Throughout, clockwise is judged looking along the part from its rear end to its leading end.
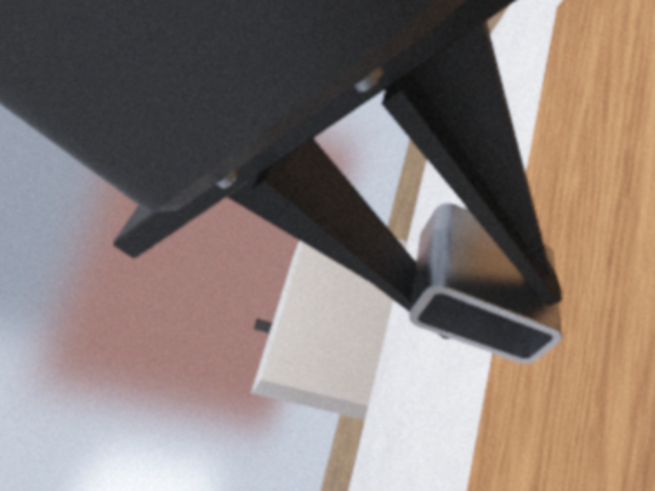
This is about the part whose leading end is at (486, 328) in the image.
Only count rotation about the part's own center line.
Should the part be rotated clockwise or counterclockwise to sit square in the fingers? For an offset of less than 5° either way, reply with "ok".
counterclockwise
